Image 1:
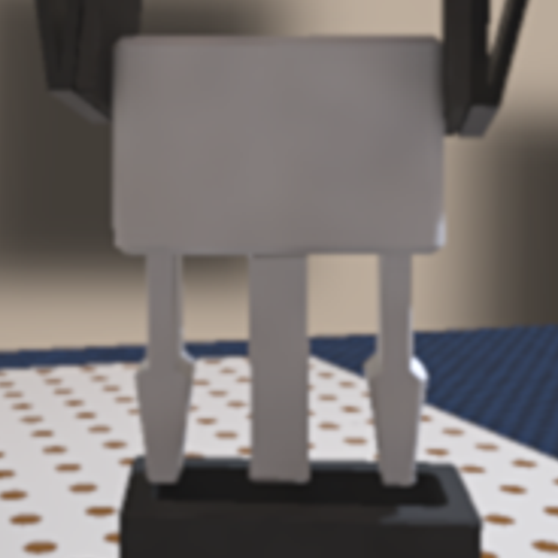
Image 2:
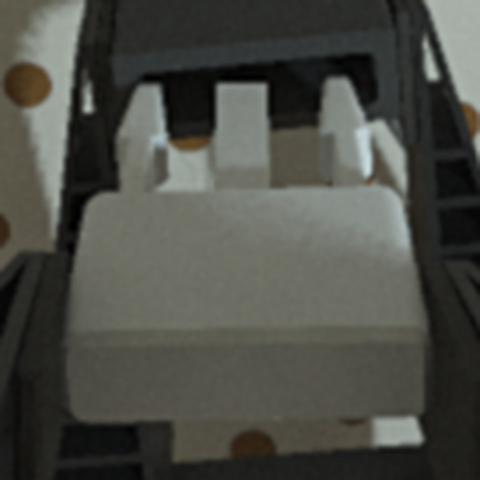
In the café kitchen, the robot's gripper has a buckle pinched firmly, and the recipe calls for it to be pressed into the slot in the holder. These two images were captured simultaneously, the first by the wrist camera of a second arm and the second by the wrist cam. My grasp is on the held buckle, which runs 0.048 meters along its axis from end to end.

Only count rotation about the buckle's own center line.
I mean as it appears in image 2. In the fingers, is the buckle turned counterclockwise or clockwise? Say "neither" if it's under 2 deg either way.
Counterclockwise
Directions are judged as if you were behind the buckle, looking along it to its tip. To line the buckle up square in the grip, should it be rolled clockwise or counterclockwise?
Clockwise
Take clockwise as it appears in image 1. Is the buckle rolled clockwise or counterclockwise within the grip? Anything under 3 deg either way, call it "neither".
Counterclockwise
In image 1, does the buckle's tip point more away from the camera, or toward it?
Away
